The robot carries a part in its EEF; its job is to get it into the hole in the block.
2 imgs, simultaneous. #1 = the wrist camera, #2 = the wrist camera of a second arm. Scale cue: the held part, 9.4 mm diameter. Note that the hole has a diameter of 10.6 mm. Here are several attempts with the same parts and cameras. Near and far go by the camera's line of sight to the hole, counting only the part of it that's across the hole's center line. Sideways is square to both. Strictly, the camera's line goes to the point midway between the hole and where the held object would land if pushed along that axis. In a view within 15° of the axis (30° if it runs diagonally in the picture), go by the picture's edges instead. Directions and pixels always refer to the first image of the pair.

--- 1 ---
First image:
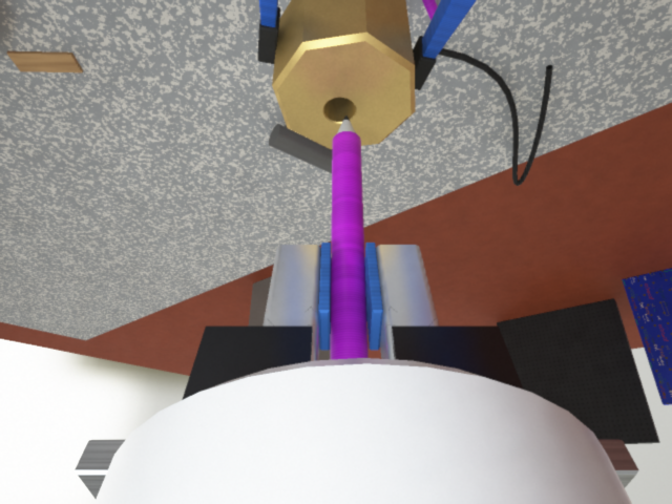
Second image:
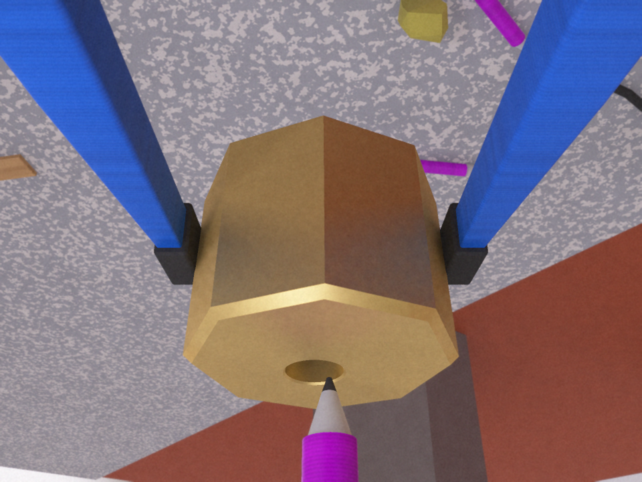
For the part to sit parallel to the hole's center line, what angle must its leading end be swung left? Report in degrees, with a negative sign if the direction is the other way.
0.1

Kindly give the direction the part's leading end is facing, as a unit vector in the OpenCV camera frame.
[0.00, -0.87, 0.49]

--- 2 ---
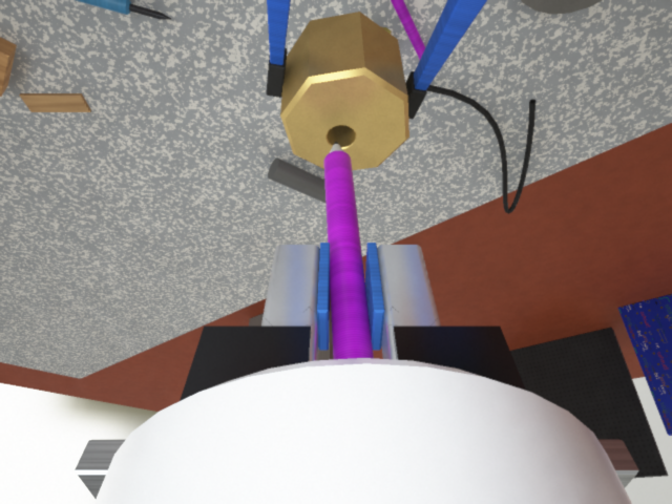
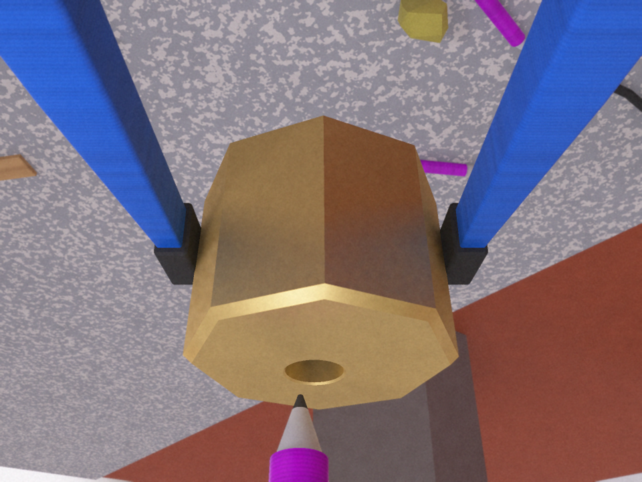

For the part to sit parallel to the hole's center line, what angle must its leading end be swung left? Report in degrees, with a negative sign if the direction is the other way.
-1.8

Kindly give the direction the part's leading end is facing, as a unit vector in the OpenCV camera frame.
[-0.05, -0.76, 0.65]

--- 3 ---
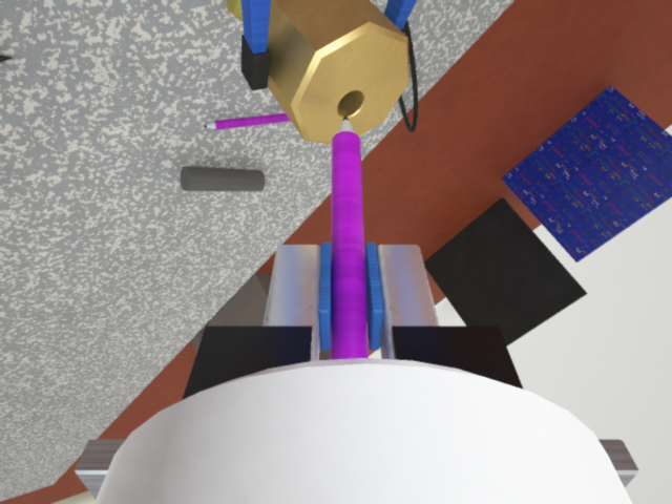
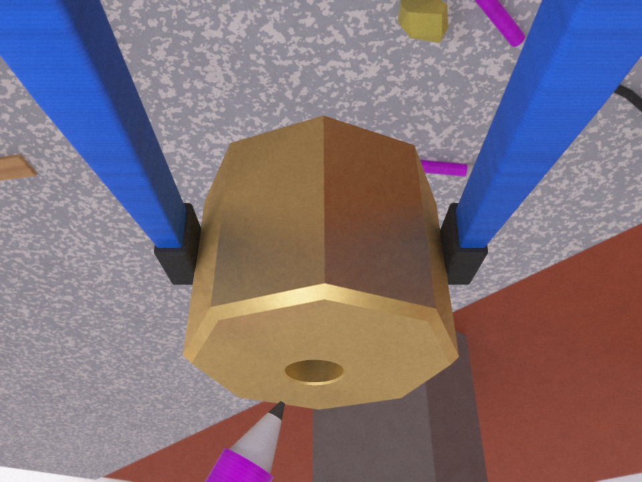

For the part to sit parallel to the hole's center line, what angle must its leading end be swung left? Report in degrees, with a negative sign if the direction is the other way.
25.0

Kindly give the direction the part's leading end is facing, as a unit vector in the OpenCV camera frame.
[0.00, -0.87, 0.49]
